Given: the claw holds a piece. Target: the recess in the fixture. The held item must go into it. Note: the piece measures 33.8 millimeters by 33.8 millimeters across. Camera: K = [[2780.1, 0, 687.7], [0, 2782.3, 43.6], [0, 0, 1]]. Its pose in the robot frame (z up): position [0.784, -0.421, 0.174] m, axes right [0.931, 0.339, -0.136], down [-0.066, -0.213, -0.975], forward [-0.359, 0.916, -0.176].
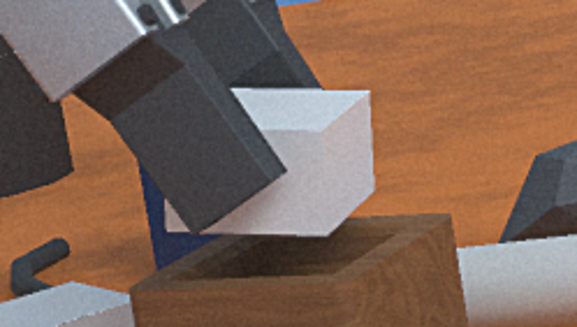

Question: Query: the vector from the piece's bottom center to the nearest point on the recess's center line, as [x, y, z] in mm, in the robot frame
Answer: [3.3, -0.1, 0.0]

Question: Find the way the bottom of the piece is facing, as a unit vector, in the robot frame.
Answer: [-0.12, 0.00, -0.99]

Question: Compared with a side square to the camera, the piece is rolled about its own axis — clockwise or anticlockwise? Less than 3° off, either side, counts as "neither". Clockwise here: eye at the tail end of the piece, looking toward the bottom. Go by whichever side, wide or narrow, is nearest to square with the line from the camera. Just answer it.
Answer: clockwise

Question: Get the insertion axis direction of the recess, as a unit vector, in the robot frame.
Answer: [0.00, 0.00, -1.00]

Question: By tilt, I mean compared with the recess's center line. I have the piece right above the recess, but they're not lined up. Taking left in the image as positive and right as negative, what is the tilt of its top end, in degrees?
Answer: -5.9°

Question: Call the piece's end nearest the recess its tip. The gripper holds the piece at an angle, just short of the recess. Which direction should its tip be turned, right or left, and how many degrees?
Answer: Right, 5.9 degrees

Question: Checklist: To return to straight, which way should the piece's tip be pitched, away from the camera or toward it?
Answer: The tip should be pitched 3.3° toward the camera.

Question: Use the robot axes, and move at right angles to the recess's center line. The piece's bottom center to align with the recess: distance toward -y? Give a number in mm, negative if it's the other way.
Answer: 0.1

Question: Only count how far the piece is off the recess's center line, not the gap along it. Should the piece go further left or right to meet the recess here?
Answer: right

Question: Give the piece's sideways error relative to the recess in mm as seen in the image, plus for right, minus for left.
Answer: -2.8 mm

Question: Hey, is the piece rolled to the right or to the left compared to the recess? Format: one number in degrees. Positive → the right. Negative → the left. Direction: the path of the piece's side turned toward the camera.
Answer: 10.1

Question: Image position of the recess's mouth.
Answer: (293, 250)

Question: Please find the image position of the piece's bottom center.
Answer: (272, 211)

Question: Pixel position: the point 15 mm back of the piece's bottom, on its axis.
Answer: (268, 140)

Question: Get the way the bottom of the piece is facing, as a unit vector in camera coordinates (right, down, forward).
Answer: [0.02, 0.98, 0.22]

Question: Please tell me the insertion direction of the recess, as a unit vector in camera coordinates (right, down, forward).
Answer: [0.14, 0.97, 0.18]

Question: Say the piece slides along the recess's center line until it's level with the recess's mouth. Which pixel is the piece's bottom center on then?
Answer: (279, 251)

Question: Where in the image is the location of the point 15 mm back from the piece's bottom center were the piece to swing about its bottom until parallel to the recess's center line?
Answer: (261, 140)

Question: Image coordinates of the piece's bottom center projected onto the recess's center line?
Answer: (286, 210)
